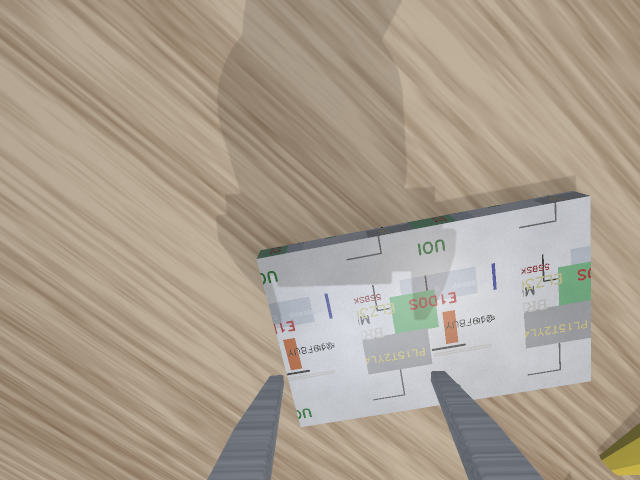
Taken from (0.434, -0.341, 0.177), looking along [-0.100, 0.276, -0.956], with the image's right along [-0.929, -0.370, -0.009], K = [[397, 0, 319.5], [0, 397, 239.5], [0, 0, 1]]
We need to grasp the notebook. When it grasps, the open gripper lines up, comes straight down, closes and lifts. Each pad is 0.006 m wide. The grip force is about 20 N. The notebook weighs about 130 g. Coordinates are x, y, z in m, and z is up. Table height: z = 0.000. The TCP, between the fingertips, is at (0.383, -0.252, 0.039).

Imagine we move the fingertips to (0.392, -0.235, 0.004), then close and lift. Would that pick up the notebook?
No

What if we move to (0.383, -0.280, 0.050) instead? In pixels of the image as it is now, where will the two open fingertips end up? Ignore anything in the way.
(307, 338) and (473, 333)

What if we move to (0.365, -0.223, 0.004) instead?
(303, 394) and (420, 391)

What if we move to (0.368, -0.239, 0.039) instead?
(306, 416) and (449, 413)

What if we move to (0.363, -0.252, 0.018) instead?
(329, 365) and (459, 361)
